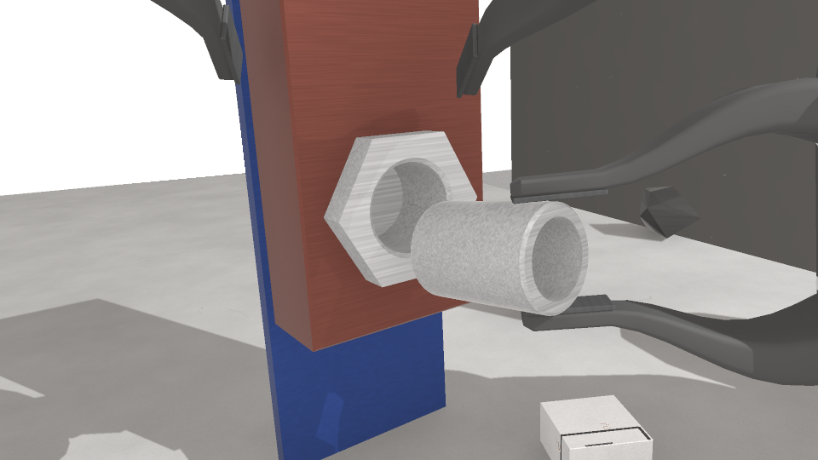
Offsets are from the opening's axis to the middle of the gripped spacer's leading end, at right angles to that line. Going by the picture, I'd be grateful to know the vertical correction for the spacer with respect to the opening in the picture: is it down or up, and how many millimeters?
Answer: Up, 7.5 mm
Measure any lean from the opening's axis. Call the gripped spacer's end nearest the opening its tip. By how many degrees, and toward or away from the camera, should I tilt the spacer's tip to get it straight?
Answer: 4 degrees, away from the camera.
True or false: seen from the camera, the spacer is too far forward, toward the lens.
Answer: False
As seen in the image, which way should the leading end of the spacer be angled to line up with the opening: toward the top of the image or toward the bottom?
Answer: top
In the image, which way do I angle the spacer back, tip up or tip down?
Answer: Tip up
